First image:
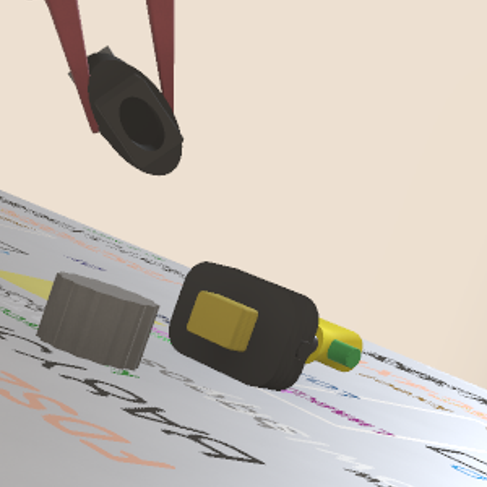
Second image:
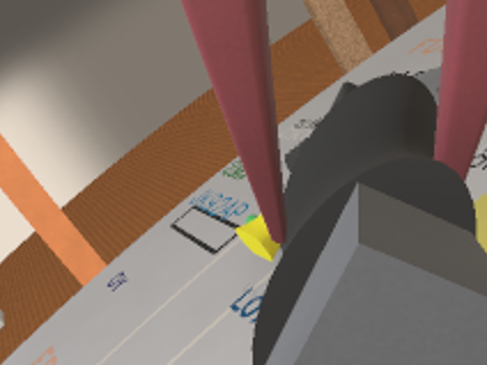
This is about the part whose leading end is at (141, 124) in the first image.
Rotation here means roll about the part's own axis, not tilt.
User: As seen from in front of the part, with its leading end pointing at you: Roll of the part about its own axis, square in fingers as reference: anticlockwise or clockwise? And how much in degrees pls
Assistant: 26° anticlockwise

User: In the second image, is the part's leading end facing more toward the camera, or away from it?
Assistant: away

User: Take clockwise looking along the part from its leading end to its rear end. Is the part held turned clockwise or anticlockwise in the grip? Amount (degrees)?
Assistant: 26° anticlockwise

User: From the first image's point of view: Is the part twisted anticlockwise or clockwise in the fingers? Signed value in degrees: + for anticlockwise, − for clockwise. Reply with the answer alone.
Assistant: 26
